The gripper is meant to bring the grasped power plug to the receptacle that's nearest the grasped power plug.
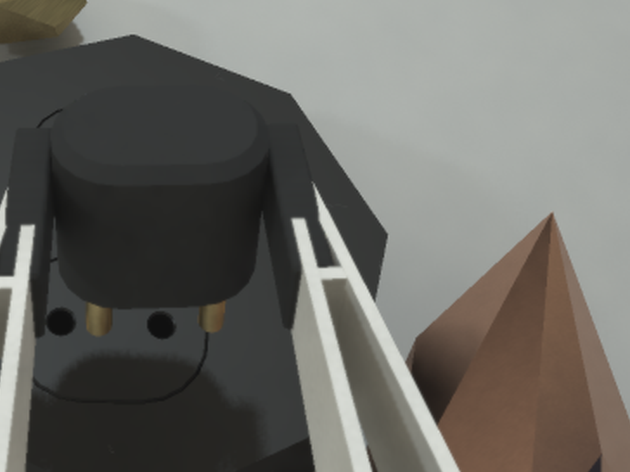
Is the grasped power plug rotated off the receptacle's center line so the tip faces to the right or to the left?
Right

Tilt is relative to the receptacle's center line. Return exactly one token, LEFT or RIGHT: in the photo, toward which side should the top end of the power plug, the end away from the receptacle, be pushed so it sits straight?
RIGHT

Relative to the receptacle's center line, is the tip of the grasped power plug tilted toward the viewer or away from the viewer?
Toward

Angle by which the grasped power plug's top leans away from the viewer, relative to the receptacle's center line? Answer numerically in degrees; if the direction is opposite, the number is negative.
7

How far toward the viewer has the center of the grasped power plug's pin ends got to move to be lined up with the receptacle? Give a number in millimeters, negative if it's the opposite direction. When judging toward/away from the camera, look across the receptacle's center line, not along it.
-6.9

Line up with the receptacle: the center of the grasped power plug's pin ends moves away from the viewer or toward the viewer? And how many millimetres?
Away, 6.9 mm
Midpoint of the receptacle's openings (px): [111, 323]
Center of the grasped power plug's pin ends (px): [155, 325]
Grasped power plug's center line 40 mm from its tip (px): [160, 149]
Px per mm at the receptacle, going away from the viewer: 5.0
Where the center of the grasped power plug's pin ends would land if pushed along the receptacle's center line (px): [141, 369]
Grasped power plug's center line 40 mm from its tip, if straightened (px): [199, 185]
